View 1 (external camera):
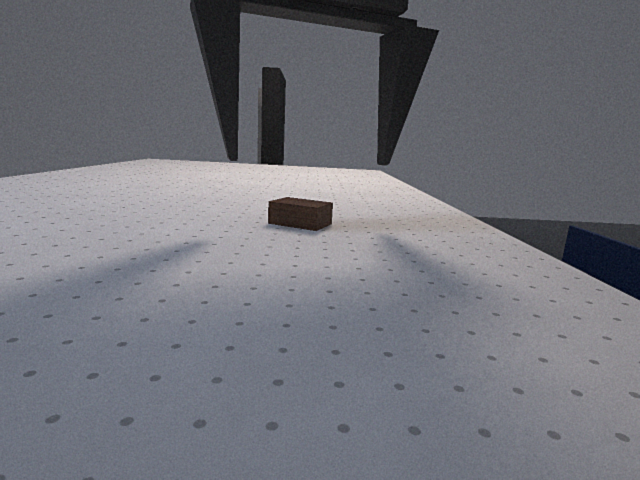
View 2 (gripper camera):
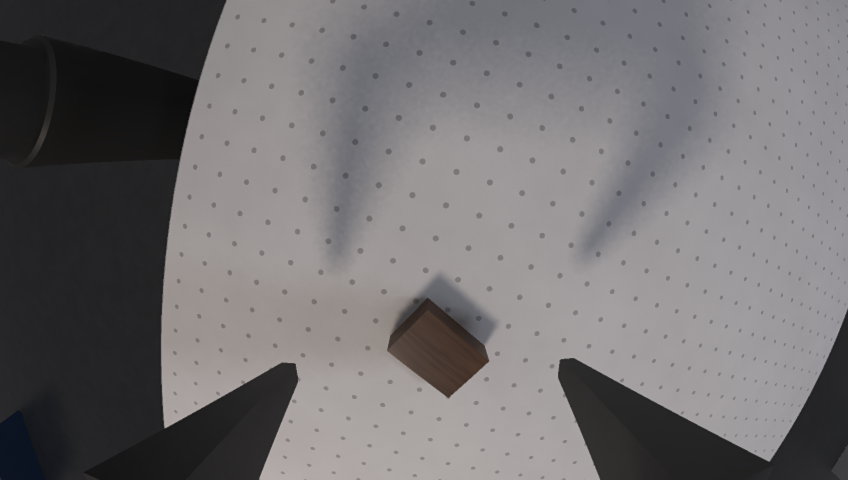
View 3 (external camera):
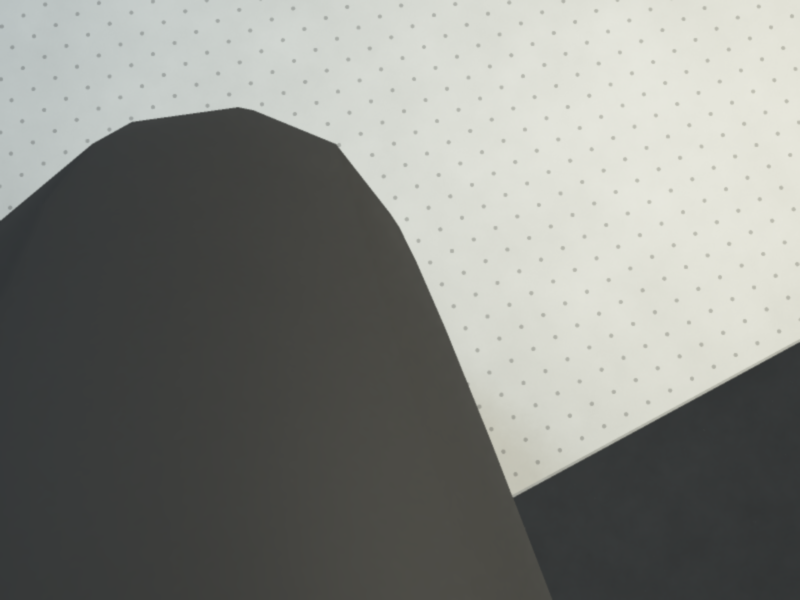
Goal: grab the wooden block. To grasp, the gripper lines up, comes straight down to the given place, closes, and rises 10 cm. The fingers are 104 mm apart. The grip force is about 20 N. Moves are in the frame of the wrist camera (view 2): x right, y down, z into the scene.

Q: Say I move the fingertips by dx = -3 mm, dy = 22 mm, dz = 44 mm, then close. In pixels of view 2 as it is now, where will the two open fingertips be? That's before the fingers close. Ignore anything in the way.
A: [320, 383] and [522, 381]

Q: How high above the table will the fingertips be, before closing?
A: 6 mm

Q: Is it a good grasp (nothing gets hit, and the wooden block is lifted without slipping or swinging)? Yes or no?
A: No
